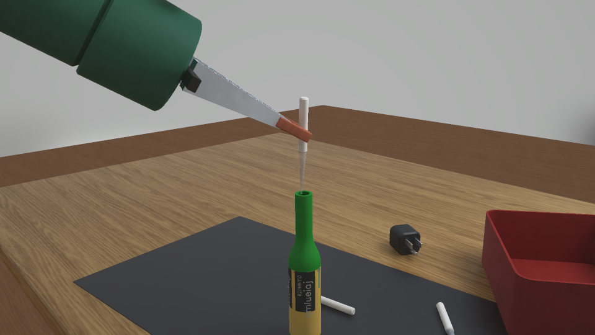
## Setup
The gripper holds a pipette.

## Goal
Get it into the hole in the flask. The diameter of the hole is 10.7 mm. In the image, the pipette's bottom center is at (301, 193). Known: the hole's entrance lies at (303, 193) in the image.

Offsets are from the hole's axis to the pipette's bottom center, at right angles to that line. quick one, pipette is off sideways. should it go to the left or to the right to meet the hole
to the right
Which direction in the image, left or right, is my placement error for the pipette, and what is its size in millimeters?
Left, 2.1 mm
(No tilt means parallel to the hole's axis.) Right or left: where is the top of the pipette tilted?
right
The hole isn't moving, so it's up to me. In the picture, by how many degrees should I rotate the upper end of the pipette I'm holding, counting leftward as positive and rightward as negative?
2°
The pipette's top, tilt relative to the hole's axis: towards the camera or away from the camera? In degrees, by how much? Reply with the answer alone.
towards, 7 degrees
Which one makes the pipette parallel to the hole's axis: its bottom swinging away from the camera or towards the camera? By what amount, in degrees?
towards, 7 degrees
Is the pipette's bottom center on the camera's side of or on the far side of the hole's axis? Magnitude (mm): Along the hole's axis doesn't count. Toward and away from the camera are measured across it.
Can't tell exactly from this view: probably between 7.0 mm to the camera's side and 5.0 mm to the far side. A closer look or another angle would help.
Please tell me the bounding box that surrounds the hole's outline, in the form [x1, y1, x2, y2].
[297, 191, 309, 195]
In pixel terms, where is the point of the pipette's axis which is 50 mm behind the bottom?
(302, 139)
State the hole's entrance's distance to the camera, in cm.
43.6 cm
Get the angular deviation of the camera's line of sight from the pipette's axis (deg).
64 degrees
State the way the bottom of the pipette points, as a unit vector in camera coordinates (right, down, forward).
[-0.02, 0.92, 0.38]
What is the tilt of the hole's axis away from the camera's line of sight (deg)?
71 degrees
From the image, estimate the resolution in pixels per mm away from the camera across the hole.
0.4
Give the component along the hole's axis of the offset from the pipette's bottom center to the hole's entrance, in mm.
1.1 mm
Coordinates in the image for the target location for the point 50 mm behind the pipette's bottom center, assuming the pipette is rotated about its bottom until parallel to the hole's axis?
(300, 137)
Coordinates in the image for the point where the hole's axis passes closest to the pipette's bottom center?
(303, 192)
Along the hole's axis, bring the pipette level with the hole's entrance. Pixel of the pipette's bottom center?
(301, 195)
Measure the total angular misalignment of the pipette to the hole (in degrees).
7 degrees
